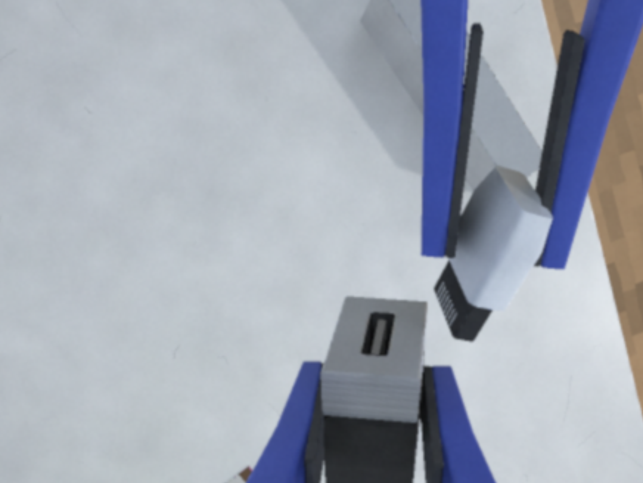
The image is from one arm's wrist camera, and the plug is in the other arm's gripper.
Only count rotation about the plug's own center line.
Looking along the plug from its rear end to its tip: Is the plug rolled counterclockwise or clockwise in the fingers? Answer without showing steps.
counterclockwise
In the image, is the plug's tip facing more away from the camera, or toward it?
away
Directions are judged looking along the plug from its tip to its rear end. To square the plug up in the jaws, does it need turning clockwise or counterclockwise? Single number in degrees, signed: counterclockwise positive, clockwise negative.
19
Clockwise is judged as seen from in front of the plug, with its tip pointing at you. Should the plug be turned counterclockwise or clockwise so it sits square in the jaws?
counterclockwise
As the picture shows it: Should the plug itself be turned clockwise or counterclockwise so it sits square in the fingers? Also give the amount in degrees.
clockwise, 19°
